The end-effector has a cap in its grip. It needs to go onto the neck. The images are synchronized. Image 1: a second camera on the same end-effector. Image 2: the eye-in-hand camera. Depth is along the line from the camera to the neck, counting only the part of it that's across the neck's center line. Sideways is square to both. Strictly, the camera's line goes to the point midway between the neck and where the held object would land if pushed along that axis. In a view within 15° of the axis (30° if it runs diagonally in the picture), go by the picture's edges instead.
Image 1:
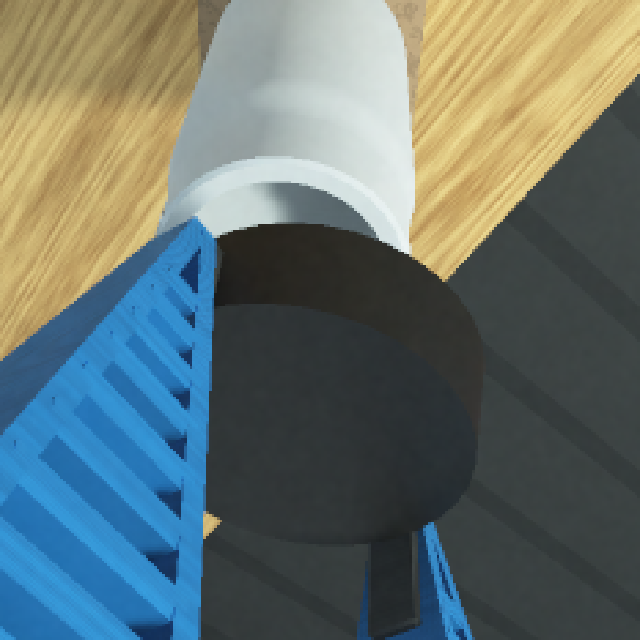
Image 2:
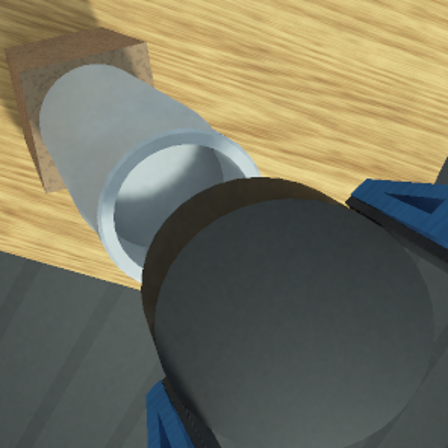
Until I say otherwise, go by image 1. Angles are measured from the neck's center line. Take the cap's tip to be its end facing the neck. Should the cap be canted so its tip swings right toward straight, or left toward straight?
Left

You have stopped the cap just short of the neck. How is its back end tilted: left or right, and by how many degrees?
Left, 8°

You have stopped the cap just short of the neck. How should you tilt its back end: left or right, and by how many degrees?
Right, 8°

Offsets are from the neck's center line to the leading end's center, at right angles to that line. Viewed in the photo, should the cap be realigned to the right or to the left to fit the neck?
Left

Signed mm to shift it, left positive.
7.5 mm

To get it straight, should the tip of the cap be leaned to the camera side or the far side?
Lean it 8° to the far side.

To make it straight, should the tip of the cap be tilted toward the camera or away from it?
The tip should be tilted 8° away from the camera.

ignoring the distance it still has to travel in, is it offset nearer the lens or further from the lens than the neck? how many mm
nearer the lens, 5.2 mm

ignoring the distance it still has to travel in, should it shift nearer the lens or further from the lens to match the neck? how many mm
further from the lens, 5.2 mm
